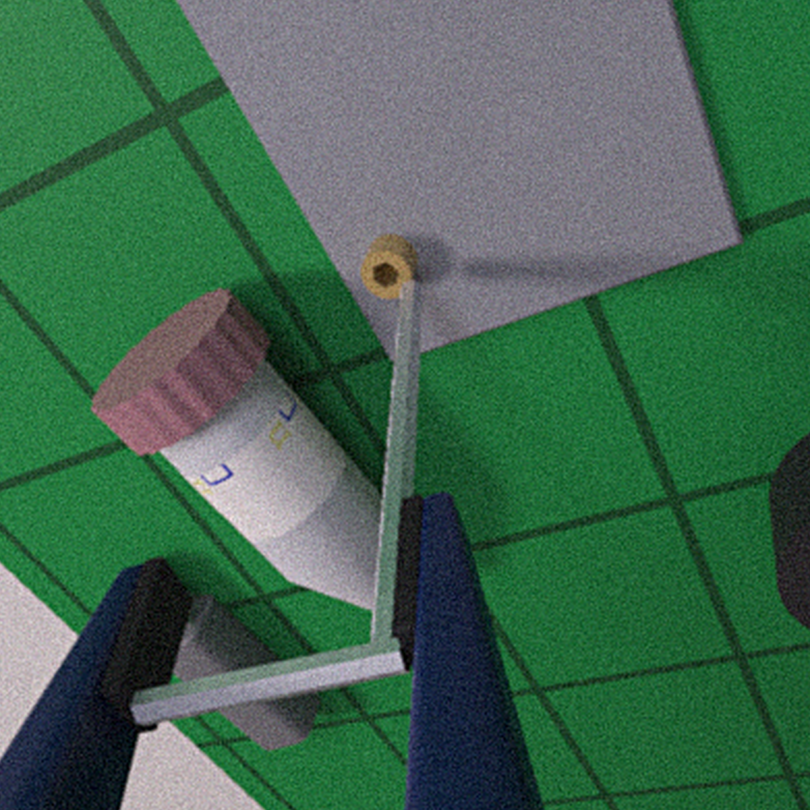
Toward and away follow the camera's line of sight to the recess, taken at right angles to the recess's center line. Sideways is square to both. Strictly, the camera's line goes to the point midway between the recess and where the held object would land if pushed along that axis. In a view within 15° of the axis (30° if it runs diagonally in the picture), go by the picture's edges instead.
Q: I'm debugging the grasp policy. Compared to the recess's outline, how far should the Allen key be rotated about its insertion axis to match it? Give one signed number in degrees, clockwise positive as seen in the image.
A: -9.3°
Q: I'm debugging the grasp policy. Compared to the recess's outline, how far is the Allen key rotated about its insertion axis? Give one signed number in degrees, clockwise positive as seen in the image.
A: 9.3°
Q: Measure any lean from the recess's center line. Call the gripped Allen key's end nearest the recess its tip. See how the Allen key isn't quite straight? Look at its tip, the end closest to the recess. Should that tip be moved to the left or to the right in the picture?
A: Right
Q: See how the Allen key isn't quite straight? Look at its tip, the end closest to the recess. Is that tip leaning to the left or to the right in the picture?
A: Left
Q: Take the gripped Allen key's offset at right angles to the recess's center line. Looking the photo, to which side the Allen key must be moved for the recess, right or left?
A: Left
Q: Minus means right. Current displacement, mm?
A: -4 mm
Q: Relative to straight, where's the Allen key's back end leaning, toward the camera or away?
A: It's leaning toward the camera.
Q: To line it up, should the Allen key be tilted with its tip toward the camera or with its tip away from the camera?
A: Tilt it 6.4° with its tip toward the camera.
